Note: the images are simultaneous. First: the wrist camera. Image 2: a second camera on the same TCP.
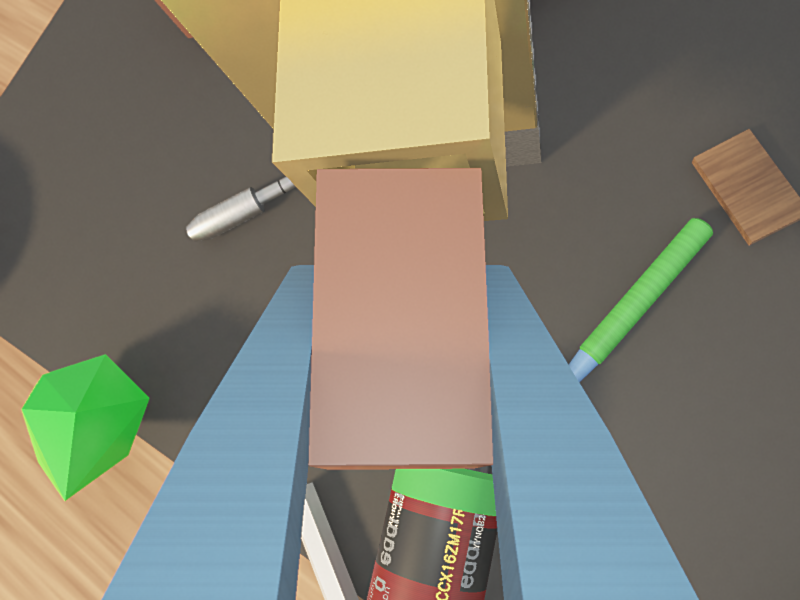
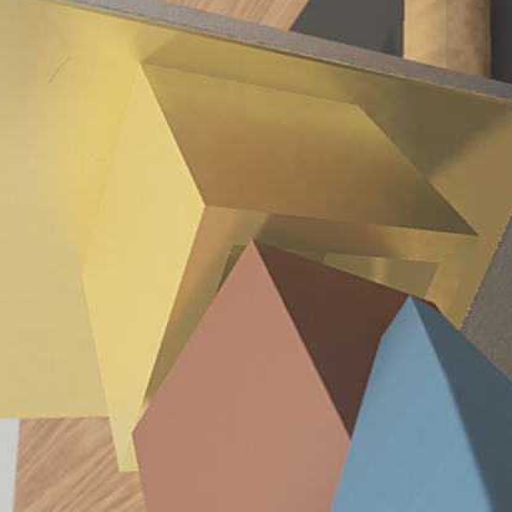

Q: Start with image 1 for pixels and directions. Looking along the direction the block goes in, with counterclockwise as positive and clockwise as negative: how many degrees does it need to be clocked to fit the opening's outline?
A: 14°
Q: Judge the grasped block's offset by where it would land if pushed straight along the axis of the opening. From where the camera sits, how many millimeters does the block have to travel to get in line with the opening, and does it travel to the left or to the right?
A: 0.9 mm, to the right
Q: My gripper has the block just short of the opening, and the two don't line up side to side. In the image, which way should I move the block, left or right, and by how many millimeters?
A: Right, 0.9 mm
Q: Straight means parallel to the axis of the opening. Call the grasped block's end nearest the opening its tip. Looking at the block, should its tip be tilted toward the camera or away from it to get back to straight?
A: toward
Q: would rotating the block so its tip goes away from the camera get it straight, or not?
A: no
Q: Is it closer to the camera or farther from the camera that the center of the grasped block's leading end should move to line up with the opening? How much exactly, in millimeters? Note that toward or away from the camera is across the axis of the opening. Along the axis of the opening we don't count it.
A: 4.3 mm farther
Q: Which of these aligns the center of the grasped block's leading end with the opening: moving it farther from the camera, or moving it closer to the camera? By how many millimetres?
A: 4.3 mm farther
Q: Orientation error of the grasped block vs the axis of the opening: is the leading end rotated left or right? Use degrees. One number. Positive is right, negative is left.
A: 0
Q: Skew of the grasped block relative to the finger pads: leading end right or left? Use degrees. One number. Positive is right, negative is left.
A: 0
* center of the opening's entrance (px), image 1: (402,193)
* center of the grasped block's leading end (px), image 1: (399,201)
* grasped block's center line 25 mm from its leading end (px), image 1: (399,299)
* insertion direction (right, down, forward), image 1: [0.00, -0.97, 0.24]
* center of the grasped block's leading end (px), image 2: (290,363)
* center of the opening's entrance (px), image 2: (307,349)
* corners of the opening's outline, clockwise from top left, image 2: (232,244), (439,262), (366,433), (166,441)
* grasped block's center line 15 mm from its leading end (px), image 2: (320,429)
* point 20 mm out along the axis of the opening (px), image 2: (351,436)
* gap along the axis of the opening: 3.8 mm
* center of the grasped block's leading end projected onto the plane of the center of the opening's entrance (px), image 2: (283,348)
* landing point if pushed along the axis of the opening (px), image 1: (399,186)
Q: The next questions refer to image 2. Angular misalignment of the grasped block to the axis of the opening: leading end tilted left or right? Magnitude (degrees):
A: 1 degree right
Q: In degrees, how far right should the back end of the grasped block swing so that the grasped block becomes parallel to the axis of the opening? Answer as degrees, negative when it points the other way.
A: +1
